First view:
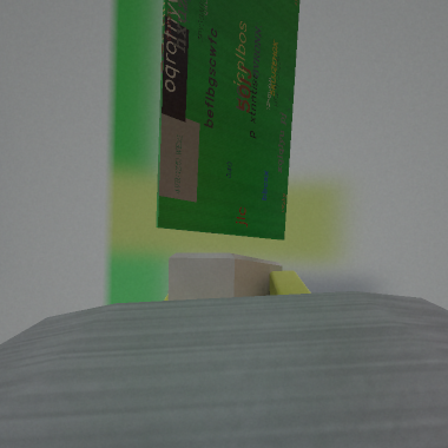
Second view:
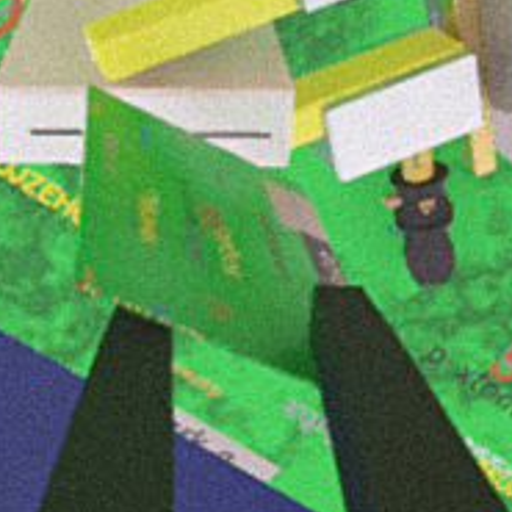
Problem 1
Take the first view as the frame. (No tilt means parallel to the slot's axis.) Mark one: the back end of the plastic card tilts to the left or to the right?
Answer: right
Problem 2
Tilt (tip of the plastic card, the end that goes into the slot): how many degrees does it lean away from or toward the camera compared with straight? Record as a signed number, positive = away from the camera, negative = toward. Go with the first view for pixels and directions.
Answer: 4°
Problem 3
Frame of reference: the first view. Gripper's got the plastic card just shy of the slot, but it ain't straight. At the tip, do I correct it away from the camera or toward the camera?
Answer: Toward
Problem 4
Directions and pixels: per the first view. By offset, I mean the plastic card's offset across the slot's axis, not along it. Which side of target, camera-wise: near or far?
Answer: Near.
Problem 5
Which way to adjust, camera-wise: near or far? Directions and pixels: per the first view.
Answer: Far.
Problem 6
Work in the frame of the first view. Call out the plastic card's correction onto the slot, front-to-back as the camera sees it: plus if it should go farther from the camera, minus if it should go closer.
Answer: +10.8 mm
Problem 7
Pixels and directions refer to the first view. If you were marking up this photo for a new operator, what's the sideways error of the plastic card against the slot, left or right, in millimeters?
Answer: Left, 1.3 mm
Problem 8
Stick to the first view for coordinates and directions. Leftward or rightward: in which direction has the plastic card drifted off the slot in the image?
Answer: Leftward
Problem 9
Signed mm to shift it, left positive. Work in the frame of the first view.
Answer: -1.3 mm
